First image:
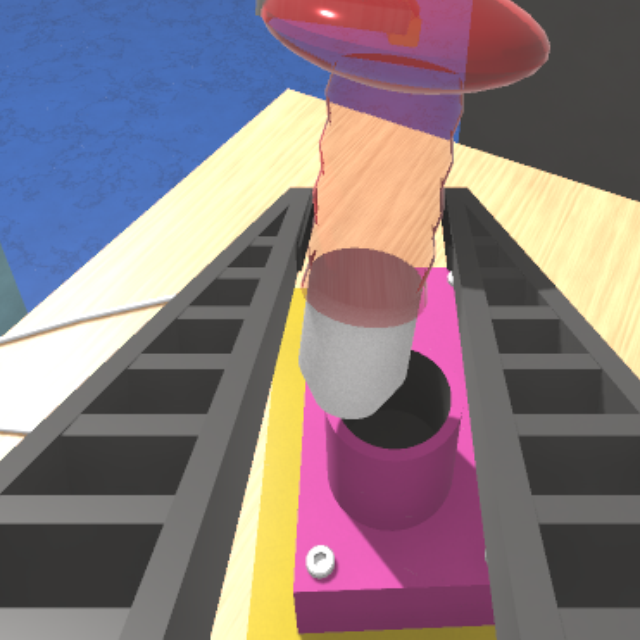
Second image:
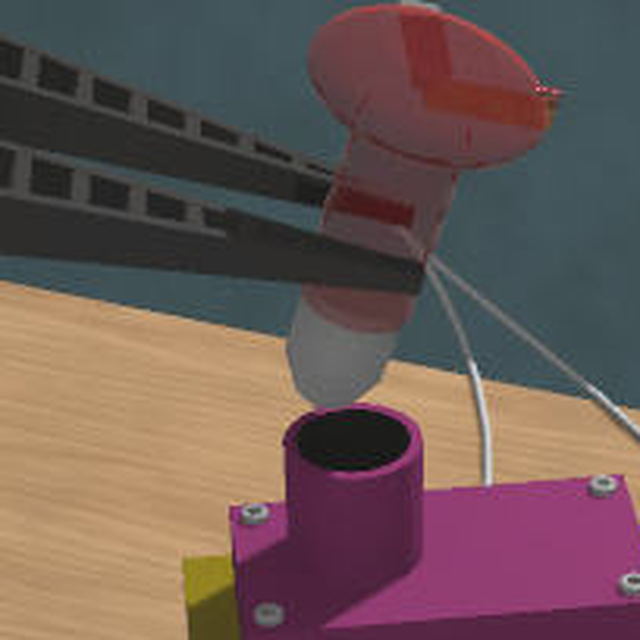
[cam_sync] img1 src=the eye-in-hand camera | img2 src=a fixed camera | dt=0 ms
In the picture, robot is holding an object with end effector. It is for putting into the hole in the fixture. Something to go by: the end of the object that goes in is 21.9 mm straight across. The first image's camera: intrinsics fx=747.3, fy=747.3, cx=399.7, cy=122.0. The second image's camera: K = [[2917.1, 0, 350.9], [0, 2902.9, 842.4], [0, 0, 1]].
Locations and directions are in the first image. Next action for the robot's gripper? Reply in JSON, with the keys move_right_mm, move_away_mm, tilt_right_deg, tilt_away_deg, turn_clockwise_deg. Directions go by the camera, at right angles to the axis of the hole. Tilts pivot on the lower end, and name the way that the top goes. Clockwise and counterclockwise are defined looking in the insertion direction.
{"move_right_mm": 9.6, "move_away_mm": 5.2, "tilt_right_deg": -7, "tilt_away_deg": -17, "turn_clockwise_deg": 0}

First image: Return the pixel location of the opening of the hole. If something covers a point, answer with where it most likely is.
(393, 394)

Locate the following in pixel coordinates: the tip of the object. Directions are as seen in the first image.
(348, 394)

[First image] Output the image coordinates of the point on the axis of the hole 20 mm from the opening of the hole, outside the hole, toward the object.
(396, 335)

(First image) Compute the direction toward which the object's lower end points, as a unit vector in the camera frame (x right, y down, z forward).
[-0.15, 0.93, 0.32]

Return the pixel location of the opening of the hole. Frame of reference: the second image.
(352, 440)

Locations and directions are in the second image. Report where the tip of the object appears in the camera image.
(324, 387)

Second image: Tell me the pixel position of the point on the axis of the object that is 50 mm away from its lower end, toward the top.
(389, 199)

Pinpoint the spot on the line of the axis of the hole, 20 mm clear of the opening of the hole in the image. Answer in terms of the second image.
(350, 359)

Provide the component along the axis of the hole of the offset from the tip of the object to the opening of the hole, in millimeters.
7.6 mm

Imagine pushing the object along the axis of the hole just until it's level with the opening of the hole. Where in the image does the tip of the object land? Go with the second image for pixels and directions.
(326, 417)

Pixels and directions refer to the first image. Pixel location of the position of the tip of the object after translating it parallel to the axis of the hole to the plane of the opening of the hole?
(348, 416)
